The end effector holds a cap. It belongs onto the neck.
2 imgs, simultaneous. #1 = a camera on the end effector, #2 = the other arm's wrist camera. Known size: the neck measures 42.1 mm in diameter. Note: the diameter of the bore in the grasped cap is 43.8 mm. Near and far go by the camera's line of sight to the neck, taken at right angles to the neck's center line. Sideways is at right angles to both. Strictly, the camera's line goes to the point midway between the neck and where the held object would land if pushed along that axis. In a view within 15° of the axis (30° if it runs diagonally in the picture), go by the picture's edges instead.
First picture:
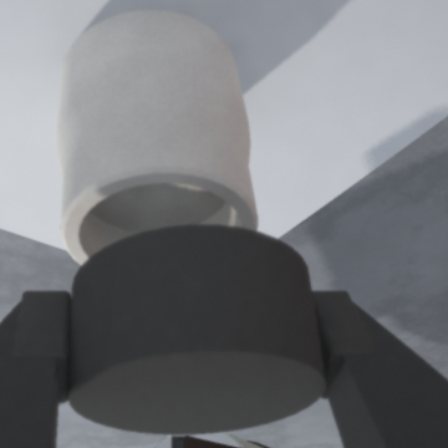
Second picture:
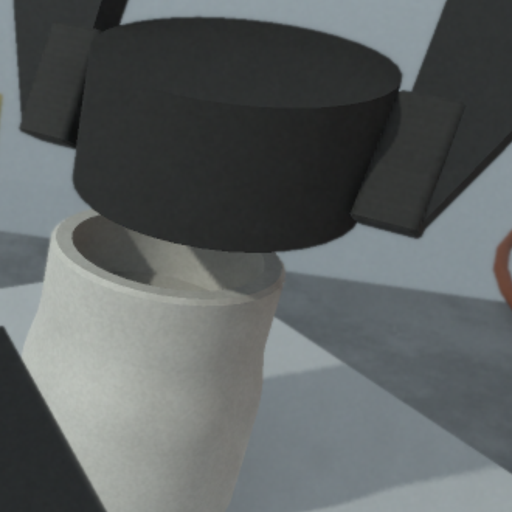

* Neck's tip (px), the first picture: [160, 236]
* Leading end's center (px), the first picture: [191, 290]
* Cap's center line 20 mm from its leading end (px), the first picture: [196, 384]
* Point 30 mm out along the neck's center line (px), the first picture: [167, 366]
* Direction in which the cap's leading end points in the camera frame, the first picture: [0.01, -0.88, 0.47]
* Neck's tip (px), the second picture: [166, 248]
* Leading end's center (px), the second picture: [211, 190]
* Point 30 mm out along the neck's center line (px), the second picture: [203, 86]
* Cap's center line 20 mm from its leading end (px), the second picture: [236, 77]
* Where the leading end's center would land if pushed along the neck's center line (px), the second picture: [195, 258]
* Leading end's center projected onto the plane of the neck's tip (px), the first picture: [186, 238]

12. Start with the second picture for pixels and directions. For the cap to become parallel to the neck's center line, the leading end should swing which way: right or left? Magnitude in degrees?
Left, 1.3 degrees

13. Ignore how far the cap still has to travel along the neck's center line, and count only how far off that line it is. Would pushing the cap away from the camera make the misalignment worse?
No

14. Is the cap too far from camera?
No

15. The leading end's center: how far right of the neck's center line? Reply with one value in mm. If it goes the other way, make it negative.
5.3

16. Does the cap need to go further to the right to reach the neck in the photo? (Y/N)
N

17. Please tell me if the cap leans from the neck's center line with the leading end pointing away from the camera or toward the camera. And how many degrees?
Away, 2.5 degrees

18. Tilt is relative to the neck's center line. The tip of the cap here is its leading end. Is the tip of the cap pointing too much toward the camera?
No
